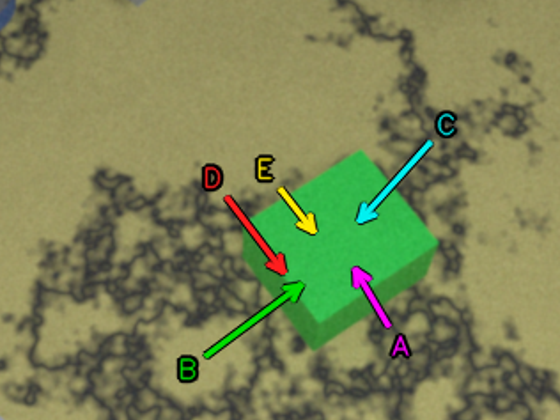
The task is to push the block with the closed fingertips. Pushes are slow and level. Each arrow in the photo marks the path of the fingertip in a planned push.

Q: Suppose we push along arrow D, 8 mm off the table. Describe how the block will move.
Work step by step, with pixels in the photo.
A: The push goes from (227, 198) to (283, 271).
In the photo, it goes mostly down.
The center of mass is at (337, 250). Projected to the push's height, it's at (335, 261).
The push's line passes left of the center of mass.
Pushing down, left of the center of mass, turns it counterclockwise.
Answer: It slides, and turns counterclockwise by about 30° (seen from above).
